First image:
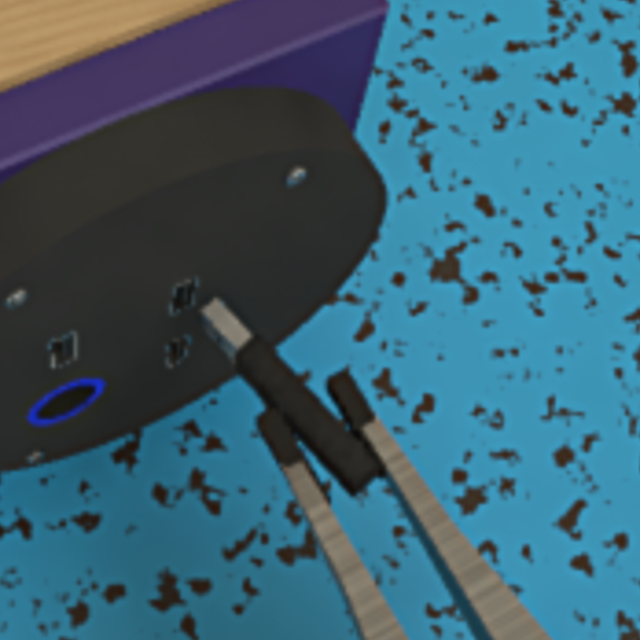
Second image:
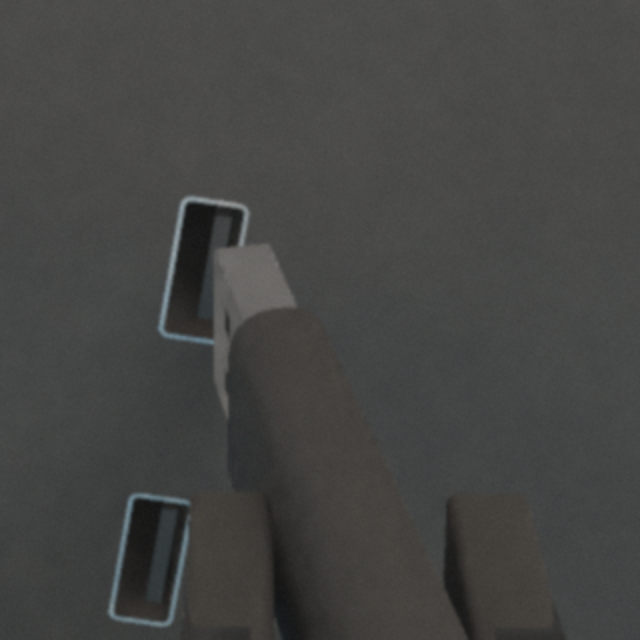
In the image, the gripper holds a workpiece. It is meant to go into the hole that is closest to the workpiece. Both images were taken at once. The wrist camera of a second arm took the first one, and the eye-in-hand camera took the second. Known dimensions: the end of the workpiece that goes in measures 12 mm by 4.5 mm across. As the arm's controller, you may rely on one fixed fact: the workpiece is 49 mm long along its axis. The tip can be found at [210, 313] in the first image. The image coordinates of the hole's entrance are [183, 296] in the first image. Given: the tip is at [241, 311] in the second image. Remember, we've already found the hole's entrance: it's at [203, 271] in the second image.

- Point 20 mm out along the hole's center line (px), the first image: [227, 373]
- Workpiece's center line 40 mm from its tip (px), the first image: [335, 449]
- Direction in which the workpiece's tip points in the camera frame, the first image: [-0.62, -0.69, 0.37]
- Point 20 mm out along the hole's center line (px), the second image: [196, 409]
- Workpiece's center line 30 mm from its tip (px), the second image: [338, 563]
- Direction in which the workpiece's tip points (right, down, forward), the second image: [-0.22, -0.30, 0.93]
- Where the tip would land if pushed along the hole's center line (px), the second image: [241, 272]
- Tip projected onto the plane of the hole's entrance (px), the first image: [196, 289]

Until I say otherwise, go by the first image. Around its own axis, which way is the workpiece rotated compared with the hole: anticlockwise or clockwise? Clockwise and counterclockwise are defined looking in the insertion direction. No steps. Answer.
Anticlockwise

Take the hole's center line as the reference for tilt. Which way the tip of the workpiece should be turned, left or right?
It should be turned to the right.

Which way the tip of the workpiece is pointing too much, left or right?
It points too much to the left.
